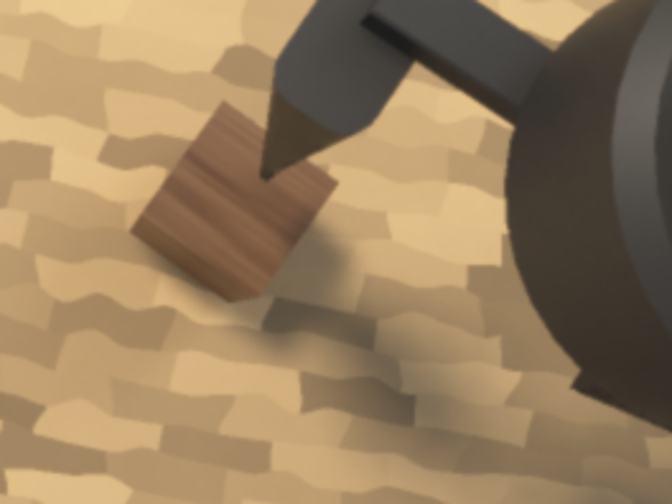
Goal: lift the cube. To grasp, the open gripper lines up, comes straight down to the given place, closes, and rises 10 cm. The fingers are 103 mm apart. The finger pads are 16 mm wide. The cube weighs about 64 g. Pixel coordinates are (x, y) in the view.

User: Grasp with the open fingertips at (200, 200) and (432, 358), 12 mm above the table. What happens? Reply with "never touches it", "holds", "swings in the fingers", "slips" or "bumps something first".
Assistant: bumps something first
